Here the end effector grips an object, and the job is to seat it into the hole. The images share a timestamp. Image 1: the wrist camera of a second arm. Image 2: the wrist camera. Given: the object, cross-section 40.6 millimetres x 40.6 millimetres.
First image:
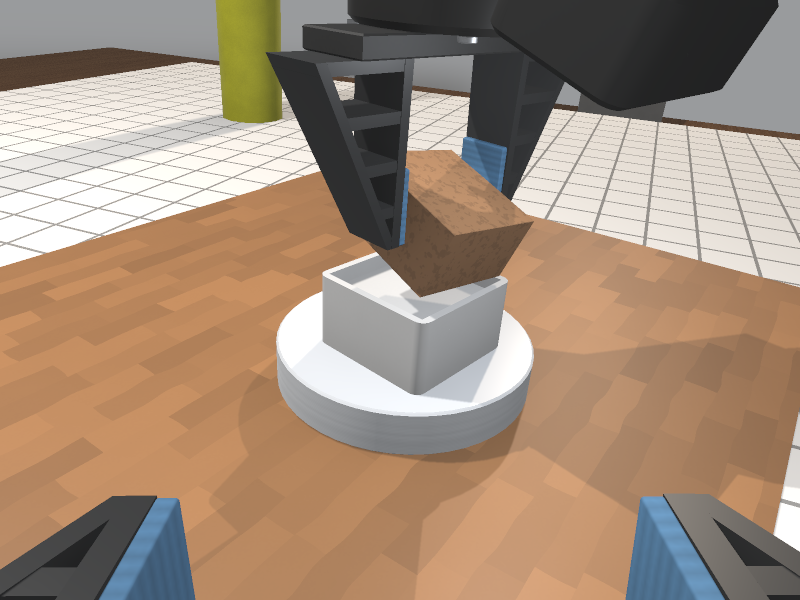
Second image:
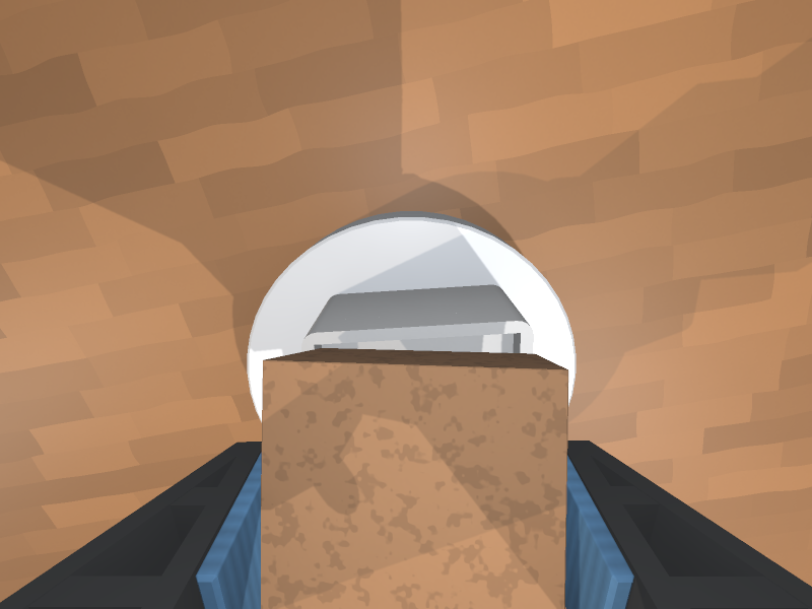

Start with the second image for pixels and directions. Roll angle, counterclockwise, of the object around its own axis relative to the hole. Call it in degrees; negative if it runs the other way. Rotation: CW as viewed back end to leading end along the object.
-3

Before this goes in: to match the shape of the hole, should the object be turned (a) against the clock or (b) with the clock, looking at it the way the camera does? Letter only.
a

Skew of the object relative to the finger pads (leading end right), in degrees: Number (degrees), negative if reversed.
7

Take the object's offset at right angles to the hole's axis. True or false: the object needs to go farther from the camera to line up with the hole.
True

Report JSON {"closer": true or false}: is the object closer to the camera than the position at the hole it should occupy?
{"closer": true}

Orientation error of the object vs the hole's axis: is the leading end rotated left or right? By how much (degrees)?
6° right

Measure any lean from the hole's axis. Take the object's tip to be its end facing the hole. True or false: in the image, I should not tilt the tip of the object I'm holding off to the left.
False

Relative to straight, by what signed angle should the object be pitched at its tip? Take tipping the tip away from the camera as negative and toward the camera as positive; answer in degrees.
+21°
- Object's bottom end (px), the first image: [421, 246]
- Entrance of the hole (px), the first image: [416, 276]
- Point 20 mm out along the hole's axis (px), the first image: [420, 221]
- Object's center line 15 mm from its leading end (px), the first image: [441, 209]
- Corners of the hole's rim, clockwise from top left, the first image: [329, 273], [410, 243], [501, 279], [422, 319]
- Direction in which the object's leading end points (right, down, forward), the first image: [-0.39, 0.73, 0.57]
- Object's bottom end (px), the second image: [422, 457]
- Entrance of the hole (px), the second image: [421, 426]
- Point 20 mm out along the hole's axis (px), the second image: [425, 496]
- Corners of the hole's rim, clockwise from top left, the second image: [313, 344], [520, 332], [514, 495], [339, 503]
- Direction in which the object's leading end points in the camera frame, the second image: [0.14, 0.00, 0.99]
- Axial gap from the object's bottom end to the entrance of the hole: 12 mm
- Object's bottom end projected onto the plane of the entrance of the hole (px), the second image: [421, 421]
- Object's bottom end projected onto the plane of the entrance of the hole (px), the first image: [419, 277]

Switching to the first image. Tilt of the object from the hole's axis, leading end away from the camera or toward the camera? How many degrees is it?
9° away

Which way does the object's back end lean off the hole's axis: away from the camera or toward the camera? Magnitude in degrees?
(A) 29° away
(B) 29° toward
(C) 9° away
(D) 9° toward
D
